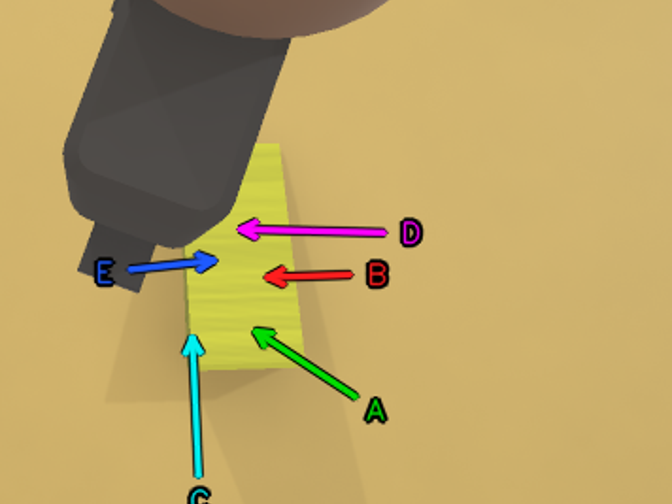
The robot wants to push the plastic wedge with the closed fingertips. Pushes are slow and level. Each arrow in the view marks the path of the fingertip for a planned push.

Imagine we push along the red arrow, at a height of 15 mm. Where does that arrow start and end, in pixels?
From (349, 274) to (268, 277)

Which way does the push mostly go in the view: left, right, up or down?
left

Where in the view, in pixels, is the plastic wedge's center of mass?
(238, 282)

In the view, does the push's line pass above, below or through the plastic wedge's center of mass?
Through it

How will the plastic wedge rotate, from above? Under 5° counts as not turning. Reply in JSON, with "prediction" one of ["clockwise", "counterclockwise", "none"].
{"prediction": "none"}
